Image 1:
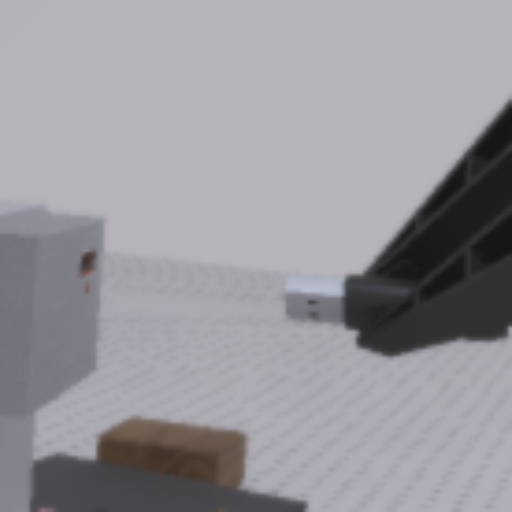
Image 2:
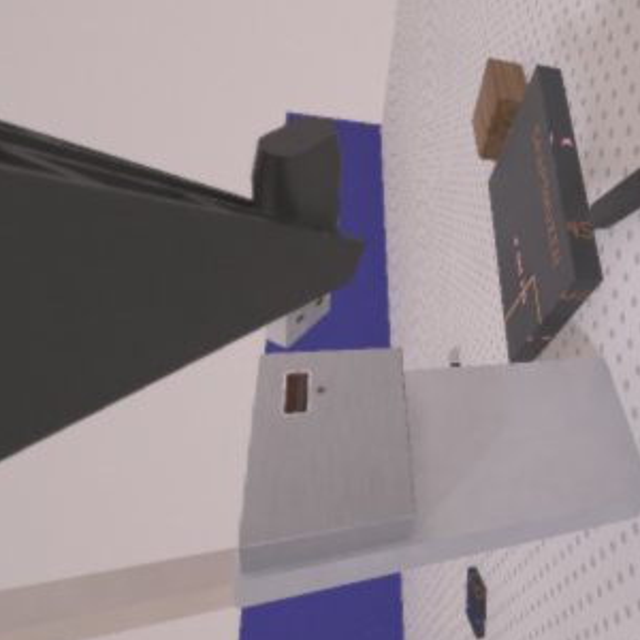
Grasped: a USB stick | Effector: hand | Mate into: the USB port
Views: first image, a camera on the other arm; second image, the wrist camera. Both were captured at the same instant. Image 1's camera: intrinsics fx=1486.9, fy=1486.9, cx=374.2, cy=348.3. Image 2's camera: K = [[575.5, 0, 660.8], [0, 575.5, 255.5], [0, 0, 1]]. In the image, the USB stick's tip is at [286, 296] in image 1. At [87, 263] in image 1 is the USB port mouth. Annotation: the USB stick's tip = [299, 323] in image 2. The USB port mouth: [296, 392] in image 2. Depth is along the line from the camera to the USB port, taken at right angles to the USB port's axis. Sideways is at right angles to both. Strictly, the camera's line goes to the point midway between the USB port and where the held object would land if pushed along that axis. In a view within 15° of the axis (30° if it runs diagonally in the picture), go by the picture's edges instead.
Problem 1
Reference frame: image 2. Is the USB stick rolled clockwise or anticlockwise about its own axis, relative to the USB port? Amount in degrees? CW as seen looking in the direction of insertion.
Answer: clockwise, 36 degrees
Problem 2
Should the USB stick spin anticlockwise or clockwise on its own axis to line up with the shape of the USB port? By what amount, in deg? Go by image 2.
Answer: anticlockwise, 36 degrees
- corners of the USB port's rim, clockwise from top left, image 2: [286, 373], [309, 371], [307, 412], [283, 414]
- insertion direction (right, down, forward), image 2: [-0.37, 0.73, 0.58]
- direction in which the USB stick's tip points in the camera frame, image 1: [-0.99, -0.09, 0.06]
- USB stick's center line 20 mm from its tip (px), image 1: [385, 305]
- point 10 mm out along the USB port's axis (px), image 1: [134, 268]
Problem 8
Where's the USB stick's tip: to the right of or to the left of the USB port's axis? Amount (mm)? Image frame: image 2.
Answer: right, 0.3 mm
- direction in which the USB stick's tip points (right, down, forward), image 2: [-0.37, 0.71, 0.59]
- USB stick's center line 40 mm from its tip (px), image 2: [299, 161]
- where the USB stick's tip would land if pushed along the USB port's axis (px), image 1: [68, 274]
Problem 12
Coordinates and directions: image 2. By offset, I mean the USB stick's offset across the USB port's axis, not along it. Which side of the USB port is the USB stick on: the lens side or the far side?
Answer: the lens side
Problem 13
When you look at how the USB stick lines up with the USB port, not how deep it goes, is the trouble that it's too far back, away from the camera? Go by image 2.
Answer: No
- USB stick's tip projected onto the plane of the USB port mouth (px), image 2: [297, 443]
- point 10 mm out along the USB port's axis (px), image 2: [297, 368]
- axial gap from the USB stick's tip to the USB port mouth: 44.5 mm
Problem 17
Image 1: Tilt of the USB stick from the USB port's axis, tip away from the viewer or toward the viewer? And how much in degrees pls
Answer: away, 1 degree
